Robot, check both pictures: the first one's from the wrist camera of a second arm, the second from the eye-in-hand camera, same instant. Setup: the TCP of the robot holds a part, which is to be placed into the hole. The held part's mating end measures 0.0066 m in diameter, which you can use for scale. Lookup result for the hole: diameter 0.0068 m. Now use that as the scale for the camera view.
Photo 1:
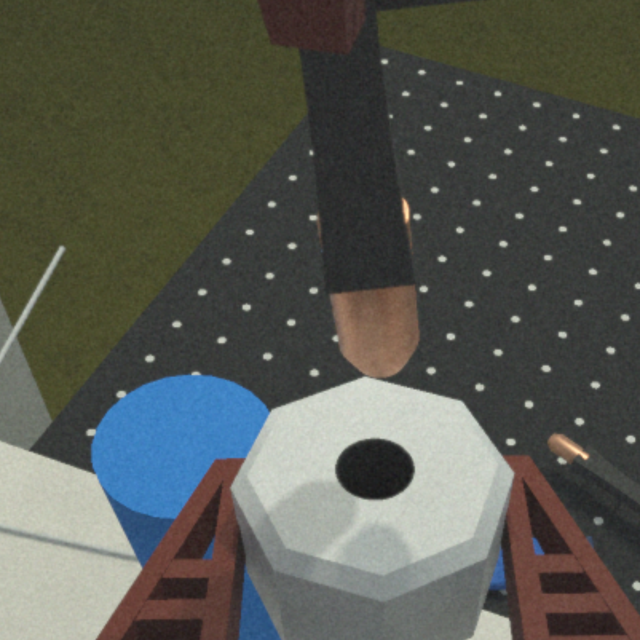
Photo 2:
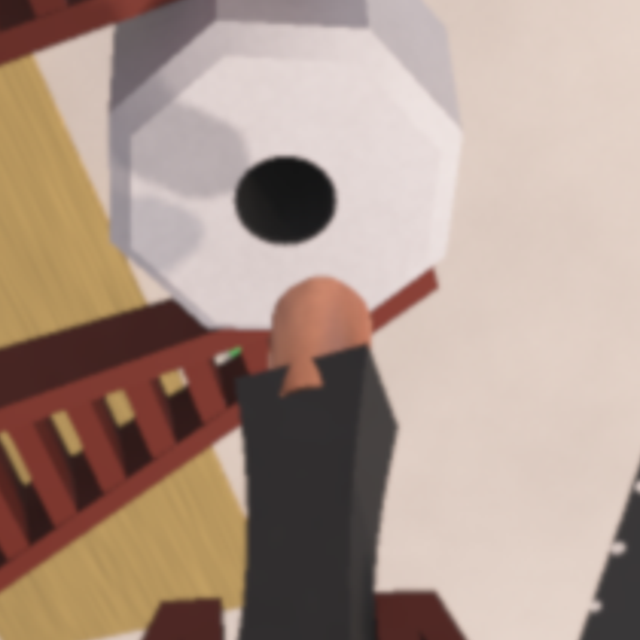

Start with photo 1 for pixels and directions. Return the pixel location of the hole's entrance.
[375, 468]

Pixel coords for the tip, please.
[381, 358]

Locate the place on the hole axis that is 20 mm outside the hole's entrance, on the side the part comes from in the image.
[374, 303]

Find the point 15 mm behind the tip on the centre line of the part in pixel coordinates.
[362, 211]

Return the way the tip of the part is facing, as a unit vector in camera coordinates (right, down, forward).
[0.06, 0.53, 0.85]

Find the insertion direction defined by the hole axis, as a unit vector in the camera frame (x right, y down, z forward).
[-0.03, 0.56, 0.83]

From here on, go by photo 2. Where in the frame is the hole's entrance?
[285, 201]

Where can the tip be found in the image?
[322, 303]

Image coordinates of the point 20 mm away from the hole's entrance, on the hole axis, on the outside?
[293, 378]

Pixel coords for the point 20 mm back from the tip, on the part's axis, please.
[314, 482]

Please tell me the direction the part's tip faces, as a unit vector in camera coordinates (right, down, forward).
[0.01, -0.71, 0.70]

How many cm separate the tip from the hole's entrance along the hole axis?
1.21 cm

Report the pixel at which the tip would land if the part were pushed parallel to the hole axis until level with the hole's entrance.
[315, 200]

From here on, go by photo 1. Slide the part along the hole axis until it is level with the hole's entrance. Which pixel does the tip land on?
[380, 451]

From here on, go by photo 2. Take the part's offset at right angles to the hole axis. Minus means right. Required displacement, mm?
2.2 mm

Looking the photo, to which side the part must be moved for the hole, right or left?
Left

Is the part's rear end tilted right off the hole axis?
no

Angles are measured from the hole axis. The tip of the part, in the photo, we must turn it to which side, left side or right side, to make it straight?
left

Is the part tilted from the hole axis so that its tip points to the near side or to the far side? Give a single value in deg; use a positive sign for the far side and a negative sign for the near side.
5
